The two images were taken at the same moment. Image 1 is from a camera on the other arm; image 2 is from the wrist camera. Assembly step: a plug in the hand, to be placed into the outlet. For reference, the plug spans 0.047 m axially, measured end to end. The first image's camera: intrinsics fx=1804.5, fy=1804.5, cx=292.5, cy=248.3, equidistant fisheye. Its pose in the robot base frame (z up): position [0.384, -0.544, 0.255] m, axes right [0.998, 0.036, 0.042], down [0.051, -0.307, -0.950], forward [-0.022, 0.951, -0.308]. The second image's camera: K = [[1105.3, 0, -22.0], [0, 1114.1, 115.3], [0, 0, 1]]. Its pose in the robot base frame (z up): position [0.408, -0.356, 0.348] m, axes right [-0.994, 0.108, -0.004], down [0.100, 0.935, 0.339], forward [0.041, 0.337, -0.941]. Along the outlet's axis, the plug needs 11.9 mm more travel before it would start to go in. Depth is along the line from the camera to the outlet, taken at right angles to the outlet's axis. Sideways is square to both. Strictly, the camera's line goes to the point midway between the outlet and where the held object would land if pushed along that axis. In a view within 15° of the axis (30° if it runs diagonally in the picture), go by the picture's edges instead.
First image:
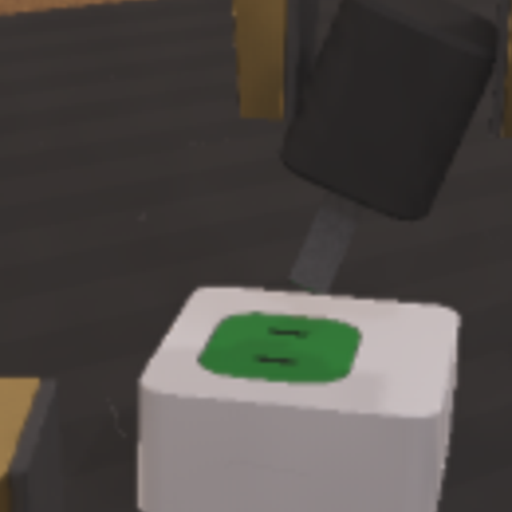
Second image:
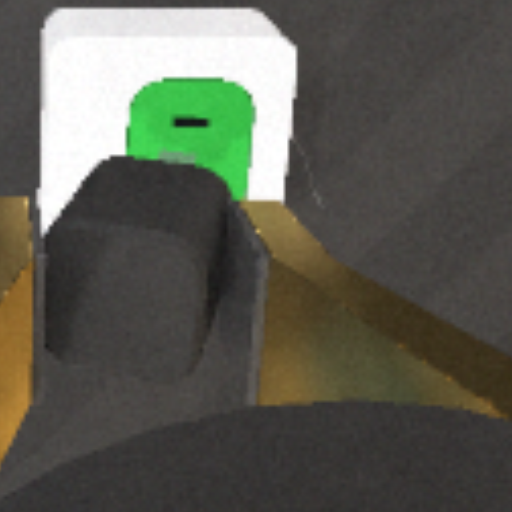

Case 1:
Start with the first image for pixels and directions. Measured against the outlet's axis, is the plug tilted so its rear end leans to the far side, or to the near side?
Near side
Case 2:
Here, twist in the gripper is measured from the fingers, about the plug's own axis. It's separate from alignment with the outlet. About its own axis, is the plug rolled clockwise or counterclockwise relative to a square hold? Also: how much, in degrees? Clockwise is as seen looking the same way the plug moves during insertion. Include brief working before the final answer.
Across its tip, its midline runs from [294, 266] to [330, 282]
Square in the fingers, that would run from [294, 266] to [330, 282]
So it's rolled about 0°
=> 0°
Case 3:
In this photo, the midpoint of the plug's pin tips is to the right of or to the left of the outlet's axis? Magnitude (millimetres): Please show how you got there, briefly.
Tip at [312, 274], outlet at [281, 346]
Gap along the axis ≈ 11.9 mm
Pushed straight in, it lands at [309, 344]
Its miss has a component of 27.3 px right
Scale that way ≈ 6.2 px/mm
Offset = 27.3 / 6.2 = 4.4 mm
=> Right, 4.4 mm
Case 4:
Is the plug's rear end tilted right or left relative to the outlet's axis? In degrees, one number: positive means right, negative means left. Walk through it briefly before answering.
Tip at [312, 274]
30 mm back along its center line: [385, 108]
If it were straight, that would be at [321, 91]
The difference has a component of 64.9 px right
At about 6.48 px/mm, that's 64.9 / 6.48 = 10.0 mm
Its rear end leans asin(10.0 / 30) = 19° that way, so its tip points left
=> 19
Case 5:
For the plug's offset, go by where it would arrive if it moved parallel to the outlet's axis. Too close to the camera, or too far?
Too far.
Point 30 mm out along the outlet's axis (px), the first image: [289, 166]
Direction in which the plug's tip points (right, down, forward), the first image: [-0.37, 0.86, 0.35]
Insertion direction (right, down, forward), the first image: [-0.04, 0.95, 0.31]
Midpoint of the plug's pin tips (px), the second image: [176, 188]
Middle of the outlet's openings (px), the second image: [188, 153]
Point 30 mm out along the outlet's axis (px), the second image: [220, 221]
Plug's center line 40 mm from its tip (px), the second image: [127, 283]
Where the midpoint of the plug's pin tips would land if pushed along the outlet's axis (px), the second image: [166, 163]
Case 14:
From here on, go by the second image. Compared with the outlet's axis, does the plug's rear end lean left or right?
Left
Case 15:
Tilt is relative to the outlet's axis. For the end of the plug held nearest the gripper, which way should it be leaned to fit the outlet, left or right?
right
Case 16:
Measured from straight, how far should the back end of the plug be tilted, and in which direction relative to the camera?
10°, away from the camera
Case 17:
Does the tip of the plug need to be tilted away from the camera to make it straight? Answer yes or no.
no
